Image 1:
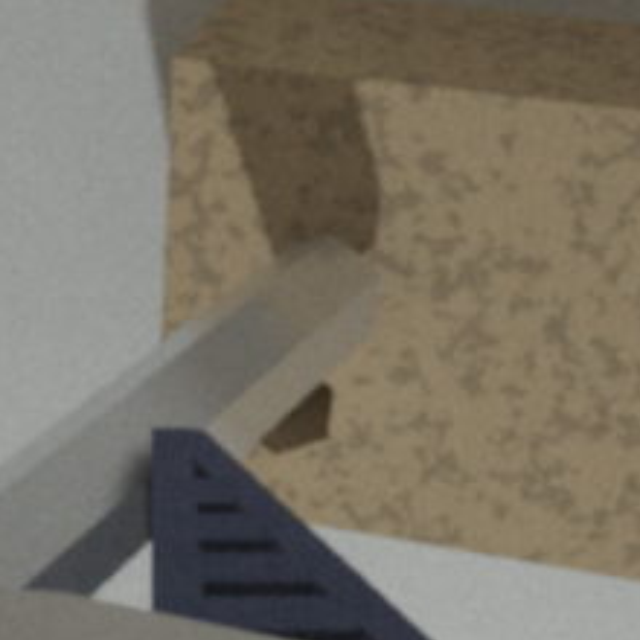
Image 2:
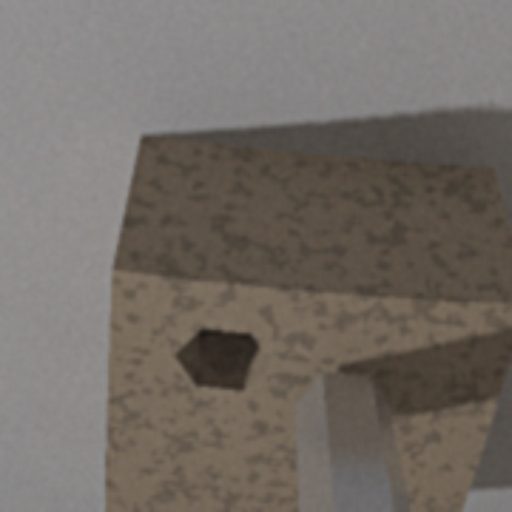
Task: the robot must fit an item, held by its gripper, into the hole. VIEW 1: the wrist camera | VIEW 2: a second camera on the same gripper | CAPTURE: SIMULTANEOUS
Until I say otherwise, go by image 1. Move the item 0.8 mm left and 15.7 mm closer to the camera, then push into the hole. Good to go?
No. That move goes the wrong way. Swing the item's back end 17° right and 5° closer to the camera, pivoting on its tip. Roll it 2° clockwise, as seen from its back end. Shift the item 0.8 mm left and 15.7 mm farther from the camera. Then slide it straight in.
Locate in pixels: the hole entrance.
(280, 405)
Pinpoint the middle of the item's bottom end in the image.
(329, 290)
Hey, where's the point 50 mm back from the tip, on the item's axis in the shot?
(18, 551)
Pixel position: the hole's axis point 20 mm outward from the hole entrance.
(243, 511)
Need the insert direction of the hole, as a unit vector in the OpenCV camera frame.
[0.25, -0.48, 0.84]
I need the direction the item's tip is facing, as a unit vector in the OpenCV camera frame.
[0.53, -0.42, 0.74]
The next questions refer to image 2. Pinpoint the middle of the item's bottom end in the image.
(343, 408)
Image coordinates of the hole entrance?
(223, 360)
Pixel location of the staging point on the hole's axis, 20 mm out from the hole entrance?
(214, 482)
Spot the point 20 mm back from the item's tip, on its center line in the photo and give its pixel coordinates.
(353, 494)
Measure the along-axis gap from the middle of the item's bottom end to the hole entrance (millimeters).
2.8 mm
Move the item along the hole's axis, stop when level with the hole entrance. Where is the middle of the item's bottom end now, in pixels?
(342, 392)
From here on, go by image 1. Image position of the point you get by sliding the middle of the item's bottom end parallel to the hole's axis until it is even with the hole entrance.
(333, 278)
